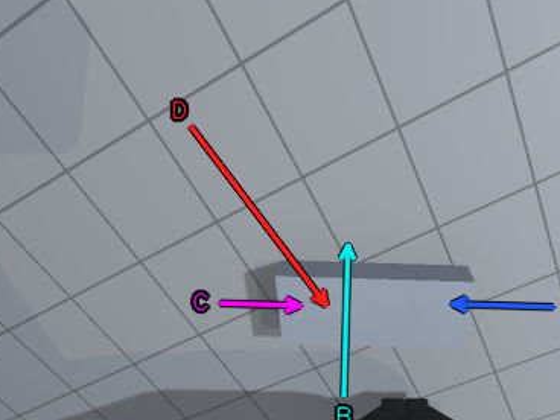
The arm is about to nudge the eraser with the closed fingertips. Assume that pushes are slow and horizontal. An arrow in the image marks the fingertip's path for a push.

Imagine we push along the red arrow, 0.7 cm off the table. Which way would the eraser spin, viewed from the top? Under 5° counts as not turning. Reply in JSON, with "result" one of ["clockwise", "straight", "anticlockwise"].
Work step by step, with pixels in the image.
The push goes from (191, 127) to (325, 304).
In the image, it goes mostly down.
The center of mass is at (374, 305).
The push's line passes left of the center of mass.
Pushing down, left of the center of mass, turns it counterclockwise.
Answer: {"result": "anticlockwise"}
